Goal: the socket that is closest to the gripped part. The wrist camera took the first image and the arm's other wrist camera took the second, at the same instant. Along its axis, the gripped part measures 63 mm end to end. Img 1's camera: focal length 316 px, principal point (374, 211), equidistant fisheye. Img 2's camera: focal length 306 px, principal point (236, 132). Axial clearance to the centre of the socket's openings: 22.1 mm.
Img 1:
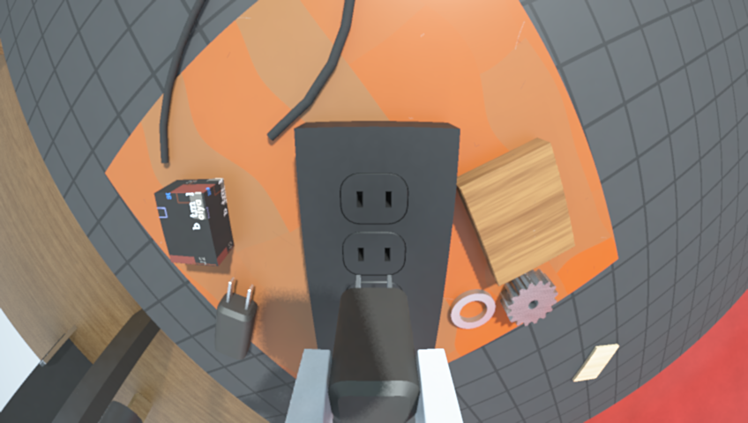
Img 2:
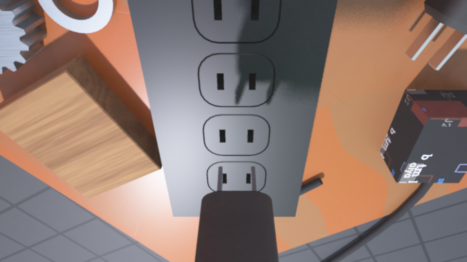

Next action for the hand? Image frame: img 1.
It's lined up and straight, so push it straight in.
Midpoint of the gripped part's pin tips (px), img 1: (373, 280)
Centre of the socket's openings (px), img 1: (374, 254)
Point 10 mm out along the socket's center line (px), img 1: (374, 265)
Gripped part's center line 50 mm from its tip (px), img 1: (373, 376)
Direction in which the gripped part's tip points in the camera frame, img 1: [0.00, -0.38, 0.93]
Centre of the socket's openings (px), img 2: (236, 136)
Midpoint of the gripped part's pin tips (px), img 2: (236, 171)
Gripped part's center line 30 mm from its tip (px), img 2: (236, 238)
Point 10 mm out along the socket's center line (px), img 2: (236, 150)
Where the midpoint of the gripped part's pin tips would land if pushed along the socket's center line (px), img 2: (236, 136)
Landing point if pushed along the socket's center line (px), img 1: (373, 254)
